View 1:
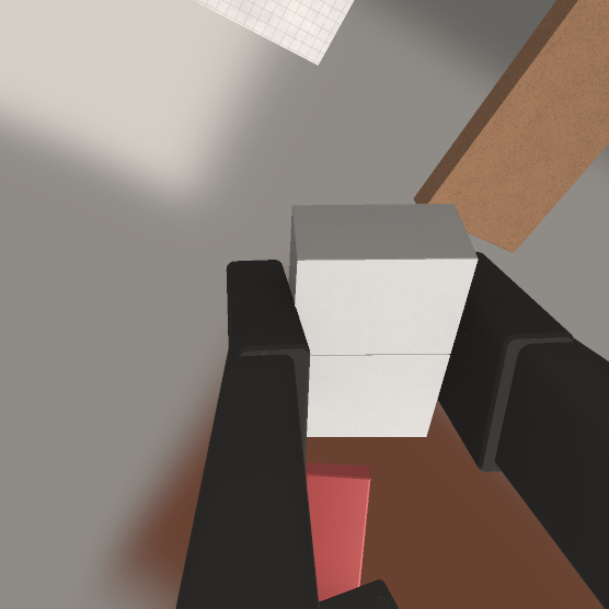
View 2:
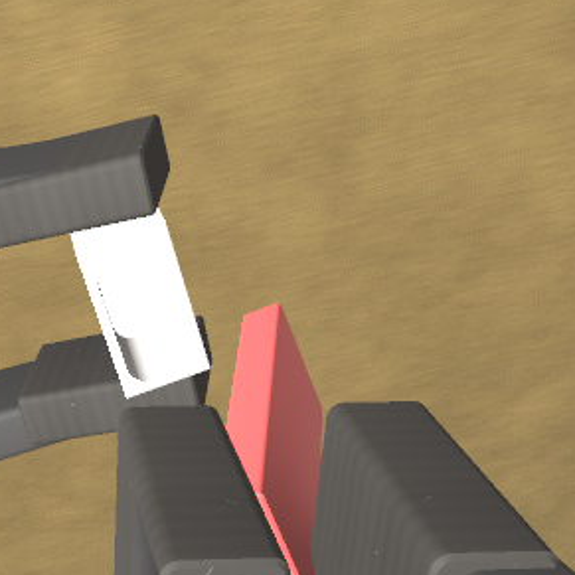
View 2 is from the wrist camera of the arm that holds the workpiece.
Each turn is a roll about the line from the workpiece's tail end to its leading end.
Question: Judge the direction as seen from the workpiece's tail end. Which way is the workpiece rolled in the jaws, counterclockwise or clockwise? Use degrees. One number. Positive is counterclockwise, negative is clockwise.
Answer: 27
